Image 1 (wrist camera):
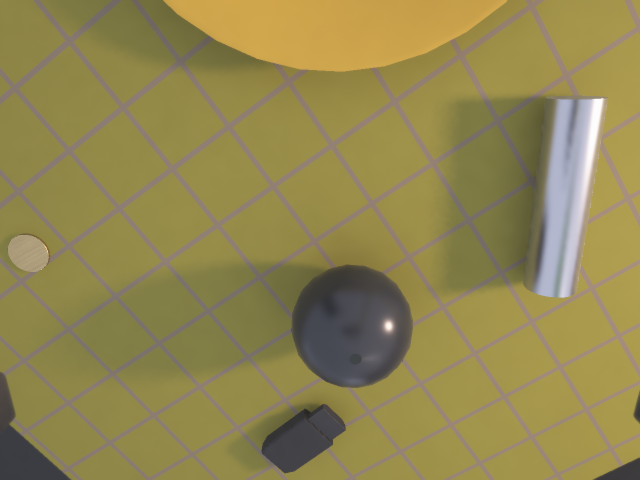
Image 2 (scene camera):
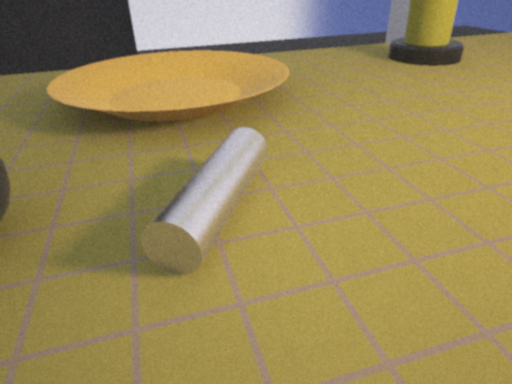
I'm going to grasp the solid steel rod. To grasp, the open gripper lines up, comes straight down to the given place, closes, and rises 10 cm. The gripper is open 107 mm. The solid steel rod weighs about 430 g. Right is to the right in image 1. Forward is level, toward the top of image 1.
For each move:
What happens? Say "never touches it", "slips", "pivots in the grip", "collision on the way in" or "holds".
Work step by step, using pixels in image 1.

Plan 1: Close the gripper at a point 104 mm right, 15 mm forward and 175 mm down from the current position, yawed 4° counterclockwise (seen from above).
Open fingertips: (423, 155) and (639, 139)
Their height above the table: 11 mm
Way in: clear.
The fingers overlap it by 16 mm from their tips.
Width at the pads: 26 mm
Once gripped, the pads press on it about 5° from head-on.
Weight: about 430 g
Center of mass: (561, 198), 27 mm horizontally from the middle of where it's gripped
The pads can hold that.
Answer: holds
